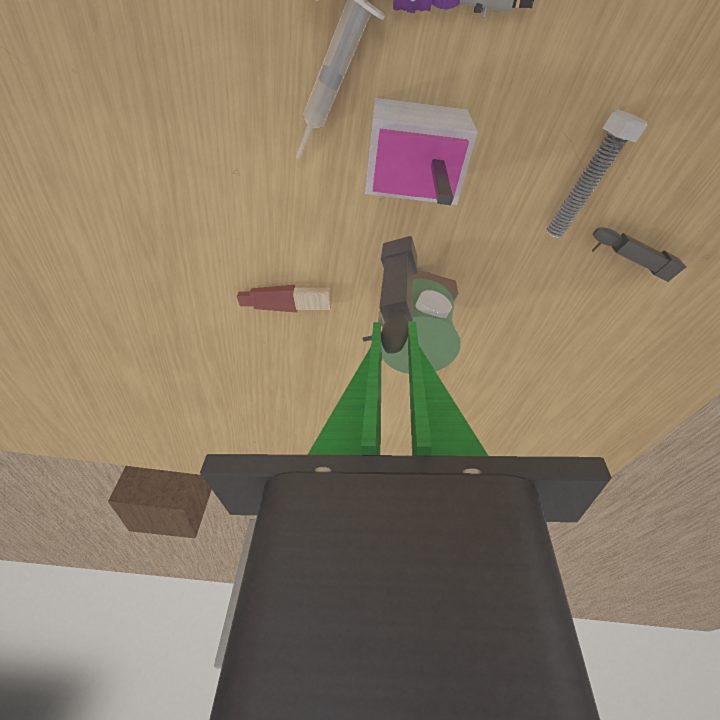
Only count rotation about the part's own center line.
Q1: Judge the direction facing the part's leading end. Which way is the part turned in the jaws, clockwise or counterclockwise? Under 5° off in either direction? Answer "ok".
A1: clockwise
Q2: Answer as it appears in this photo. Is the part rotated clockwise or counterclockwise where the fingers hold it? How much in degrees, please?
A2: counterclockwise, 15°
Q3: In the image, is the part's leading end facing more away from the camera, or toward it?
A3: away
